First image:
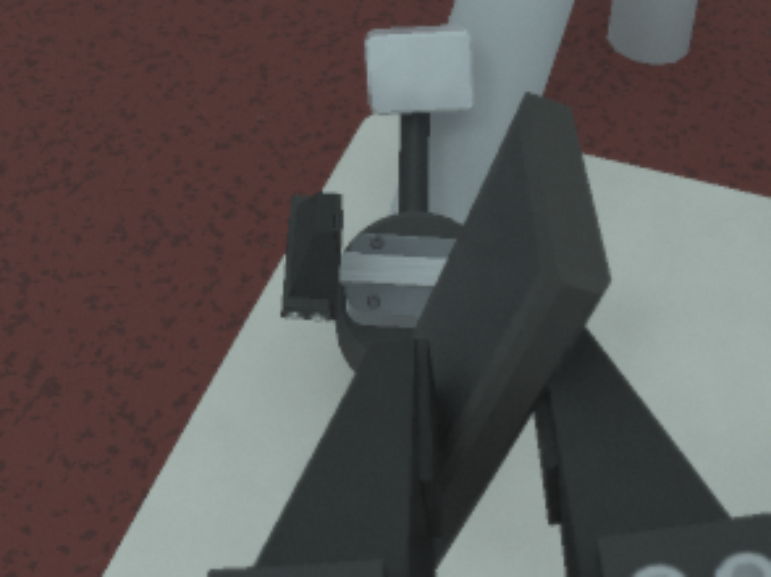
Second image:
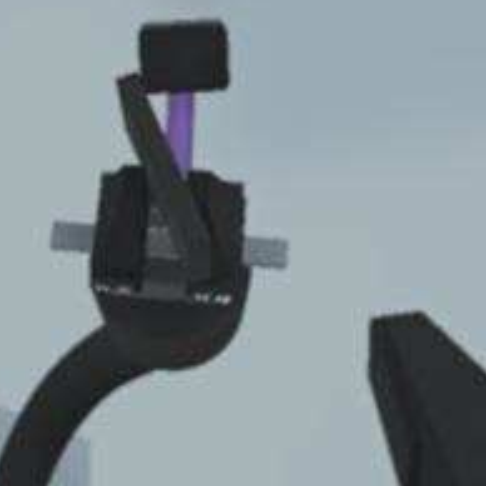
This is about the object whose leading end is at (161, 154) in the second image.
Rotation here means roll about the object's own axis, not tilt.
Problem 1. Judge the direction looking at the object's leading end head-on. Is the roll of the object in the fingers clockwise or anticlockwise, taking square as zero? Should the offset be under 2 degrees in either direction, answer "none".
Anticlockwise

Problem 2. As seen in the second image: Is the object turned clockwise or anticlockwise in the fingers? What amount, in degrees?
Anticlockwise, 27 degrees
